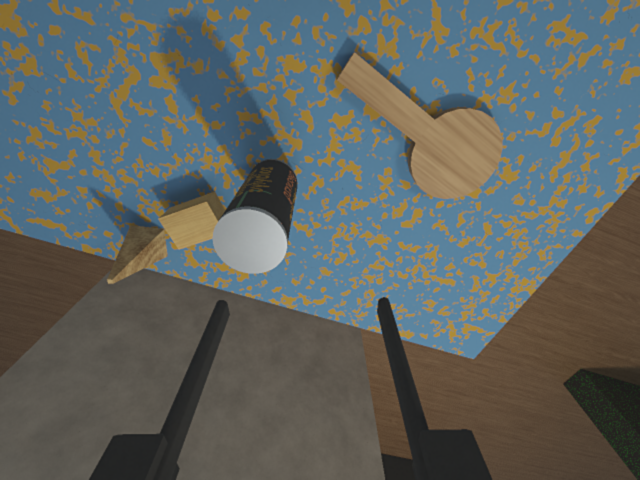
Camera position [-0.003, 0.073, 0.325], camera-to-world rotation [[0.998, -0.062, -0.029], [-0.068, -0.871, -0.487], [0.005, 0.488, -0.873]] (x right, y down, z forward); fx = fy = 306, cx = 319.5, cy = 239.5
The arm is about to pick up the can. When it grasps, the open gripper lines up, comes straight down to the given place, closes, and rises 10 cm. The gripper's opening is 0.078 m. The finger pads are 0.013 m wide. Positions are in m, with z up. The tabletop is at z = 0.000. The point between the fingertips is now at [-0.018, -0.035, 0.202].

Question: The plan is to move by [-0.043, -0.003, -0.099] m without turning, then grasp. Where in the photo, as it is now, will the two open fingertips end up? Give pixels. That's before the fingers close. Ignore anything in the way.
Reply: [208, 232] and [303, 230]

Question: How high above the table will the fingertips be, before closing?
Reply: 0.103 m

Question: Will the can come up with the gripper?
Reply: Yes
